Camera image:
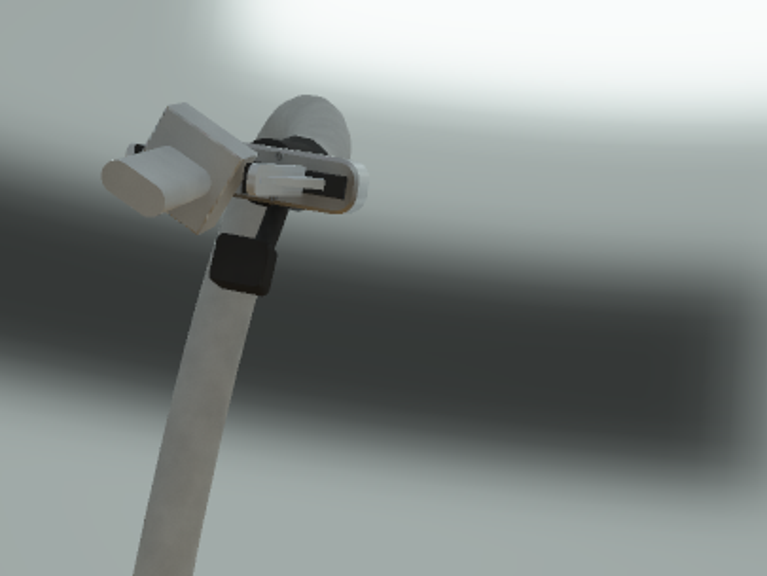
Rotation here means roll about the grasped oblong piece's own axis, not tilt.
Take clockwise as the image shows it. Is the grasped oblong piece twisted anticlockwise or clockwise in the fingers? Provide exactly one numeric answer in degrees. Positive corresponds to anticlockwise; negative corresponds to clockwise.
-26
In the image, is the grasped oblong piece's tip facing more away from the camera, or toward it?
toward
